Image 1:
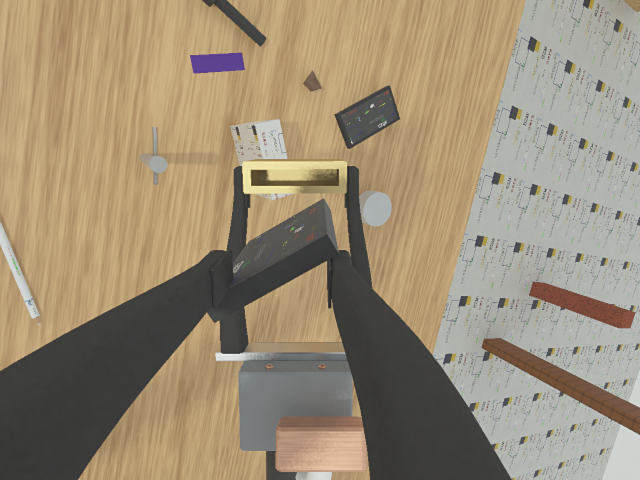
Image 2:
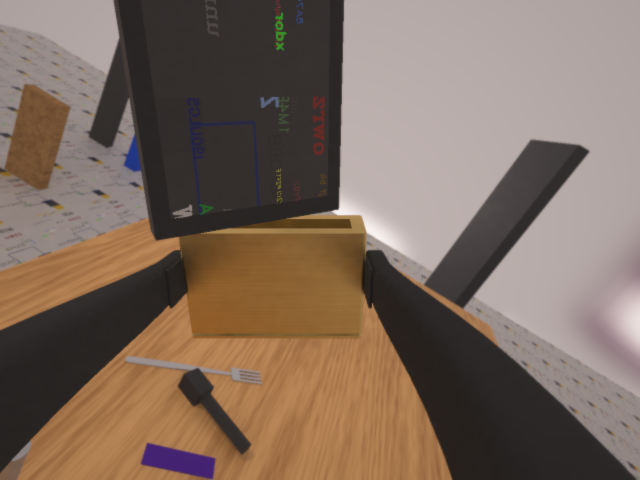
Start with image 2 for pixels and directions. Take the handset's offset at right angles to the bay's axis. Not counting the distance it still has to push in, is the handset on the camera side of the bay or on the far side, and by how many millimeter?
On the camera side, 27.5 mm.
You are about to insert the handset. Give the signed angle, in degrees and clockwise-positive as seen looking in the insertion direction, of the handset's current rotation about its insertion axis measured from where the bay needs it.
-29.9°
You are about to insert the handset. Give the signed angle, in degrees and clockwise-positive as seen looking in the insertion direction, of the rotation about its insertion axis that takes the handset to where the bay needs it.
+29.9°
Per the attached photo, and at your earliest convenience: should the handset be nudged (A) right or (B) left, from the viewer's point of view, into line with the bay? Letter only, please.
A
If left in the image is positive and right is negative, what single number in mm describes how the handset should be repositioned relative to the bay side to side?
-7.0 mm
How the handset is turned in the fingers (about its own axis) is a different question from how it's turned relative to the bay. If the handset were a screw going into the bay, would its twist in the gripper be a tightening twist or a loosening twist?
It would be a loosening twist of 29.9 degrees.
